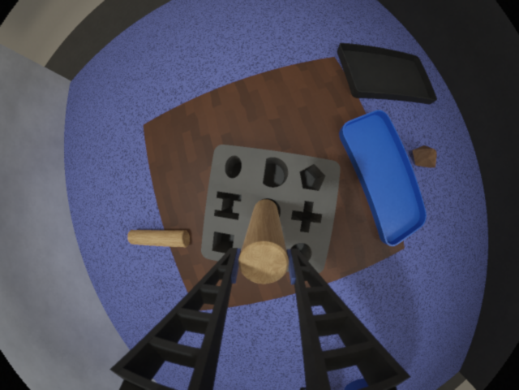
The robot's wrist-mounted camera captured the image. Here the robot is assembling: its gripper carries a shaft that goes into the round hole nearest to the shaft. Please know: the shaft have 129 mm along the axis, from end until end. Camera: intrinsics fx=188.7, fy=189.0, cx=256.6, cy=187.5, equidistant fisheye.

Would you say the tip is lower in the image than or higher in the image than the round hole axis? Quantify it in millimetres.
1.3 mm higher
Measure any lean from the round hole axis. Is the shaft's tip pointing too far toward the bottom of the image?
No
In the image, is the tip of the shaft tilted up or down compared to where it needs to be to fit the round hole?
up
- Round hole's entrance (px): (267, 211)
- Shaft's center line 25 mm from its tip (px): (265, 216)
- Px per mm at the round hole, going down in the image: 0.8
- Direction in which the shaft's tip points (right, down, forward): [0.05, -0.12, 0.99]
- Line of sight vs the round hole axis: 6°
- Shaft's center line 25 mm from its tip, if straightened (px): (265, 212)
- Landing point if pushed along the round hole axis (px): (265, 210)
